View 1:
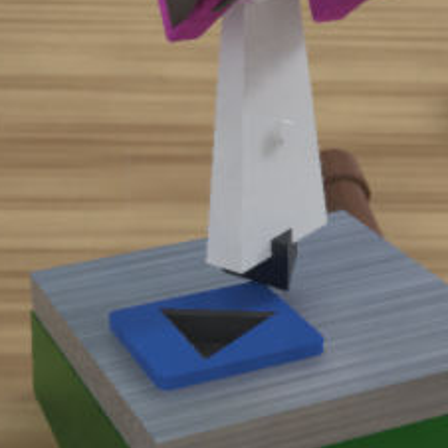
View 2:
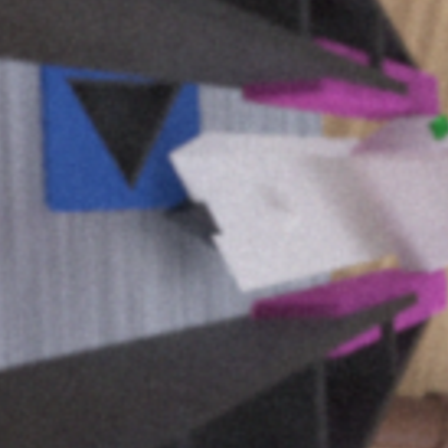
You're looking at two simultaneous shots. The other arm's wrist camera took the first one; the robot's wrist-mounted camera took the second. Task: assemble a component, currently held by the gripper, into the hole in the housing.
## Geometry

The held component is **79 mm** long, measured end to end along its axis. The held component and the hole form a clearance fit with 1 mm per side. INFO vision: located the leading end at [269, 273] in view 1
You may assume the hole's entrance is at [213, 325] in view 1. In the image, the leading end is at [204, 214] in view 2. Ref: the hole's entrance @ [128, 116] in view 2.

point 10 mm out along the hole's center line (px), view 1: [212, 271]
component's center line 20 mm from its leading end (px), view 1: [266, 168]
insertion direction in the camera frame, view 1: [0.03, 0.88, 0.47]
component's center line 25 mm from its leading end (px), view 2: [292, 206]
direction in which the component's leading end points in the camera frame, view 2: [-0.70, 0.08, 0.71]
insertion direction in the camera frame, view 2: [-0.70, 0.06, 0.71]
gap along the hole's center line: 1.2 mm
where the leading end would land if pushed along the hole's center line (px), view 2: [200, 214]
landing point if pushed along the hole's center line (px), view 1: [269, 279]
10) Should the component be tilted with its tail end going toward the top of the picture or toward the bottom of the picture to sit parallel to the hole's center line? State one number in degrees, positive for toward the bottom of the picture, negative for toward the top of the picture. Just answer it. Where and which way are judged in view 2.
+1
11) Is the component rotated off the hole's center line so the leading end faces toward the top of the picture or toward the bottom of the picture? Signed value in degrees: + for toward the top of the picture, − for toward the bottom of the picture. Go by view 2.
-1
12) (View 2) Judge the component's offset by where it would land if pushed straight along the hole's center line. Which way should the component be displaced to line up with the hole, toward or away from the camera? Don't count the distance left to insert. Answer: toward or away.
toward
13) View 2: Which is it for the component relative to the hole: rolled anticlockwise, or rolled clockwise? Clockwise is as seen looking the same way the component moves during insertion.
anticlockwise
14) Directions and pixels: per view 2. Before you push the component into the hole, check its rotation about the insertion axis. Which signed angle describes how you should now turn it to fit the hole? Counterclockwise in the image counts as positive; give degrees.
-28°
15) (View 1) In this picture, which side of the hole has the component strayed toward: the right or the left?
It has strayed toward the right.
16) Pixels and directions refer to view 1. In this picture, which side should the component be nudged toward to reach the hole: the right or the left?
It should be nudged toward the left.
